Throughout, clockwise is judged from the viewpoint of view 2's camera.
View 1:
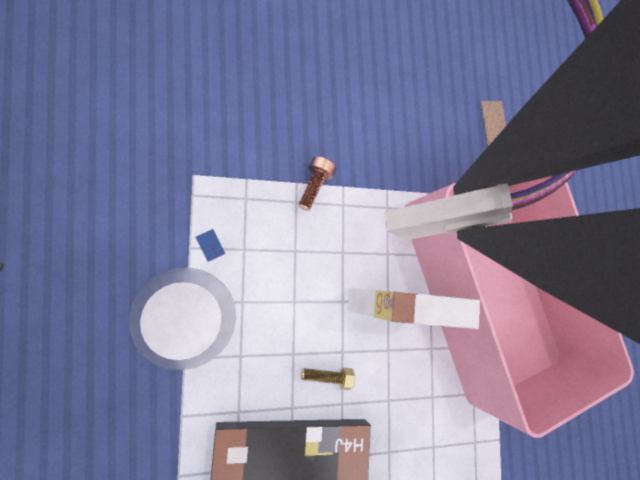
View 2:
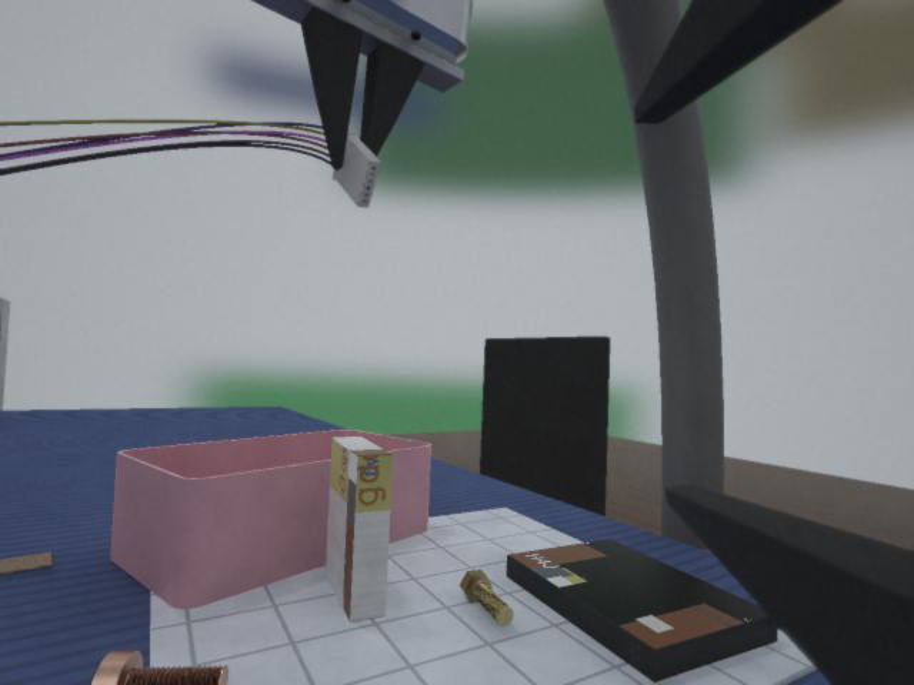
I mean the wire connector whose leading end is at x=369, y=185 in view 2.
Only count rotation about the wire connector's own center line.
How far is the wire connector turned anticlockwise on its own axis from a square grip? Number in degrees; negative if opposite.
7
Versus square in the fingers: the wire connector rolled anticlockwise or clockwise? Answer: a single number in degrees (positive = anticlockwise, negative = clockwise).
7
